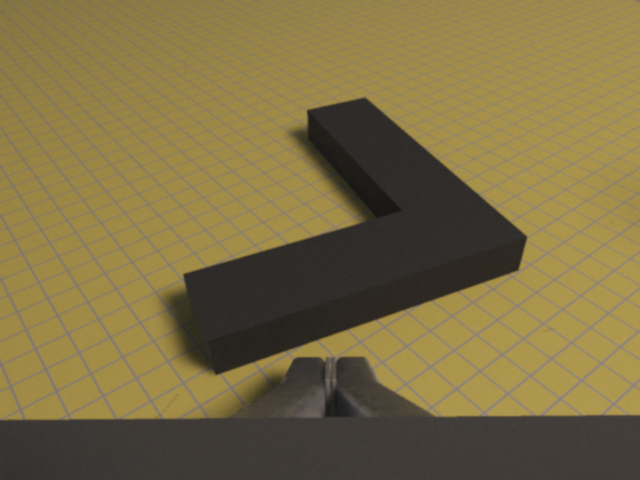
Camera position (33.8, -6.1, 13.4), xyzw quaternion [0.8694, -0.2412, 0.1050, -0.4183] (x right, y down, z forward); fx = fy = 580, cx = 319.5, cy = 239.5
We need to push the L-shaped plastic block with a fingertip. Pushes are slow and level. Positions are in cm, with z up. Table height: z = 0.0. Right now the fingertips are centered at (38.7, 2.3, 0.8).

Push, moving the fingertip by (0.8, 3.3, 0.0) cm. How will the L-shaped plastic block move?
It slides, and turns clockwise by about 10° (seen from above).
